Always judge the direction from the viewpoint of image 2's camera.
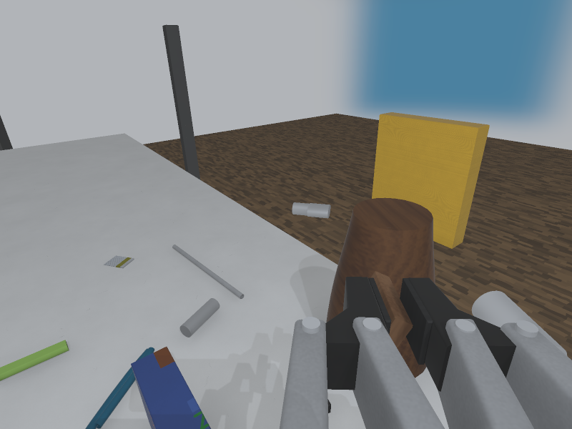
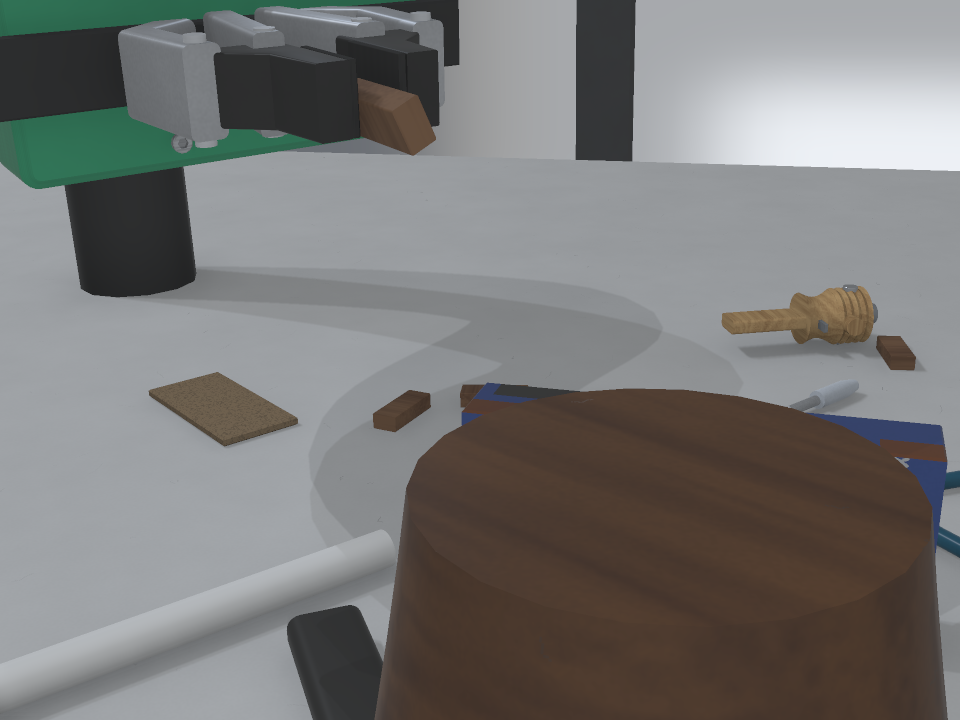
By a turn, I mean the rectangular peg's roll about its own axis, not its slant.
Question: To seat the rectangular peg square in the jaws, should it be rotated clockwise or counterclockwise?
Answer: Clockwise
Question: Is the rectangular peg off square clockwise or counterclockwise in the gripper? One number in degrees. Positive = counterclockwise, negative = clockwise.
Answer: 24.3
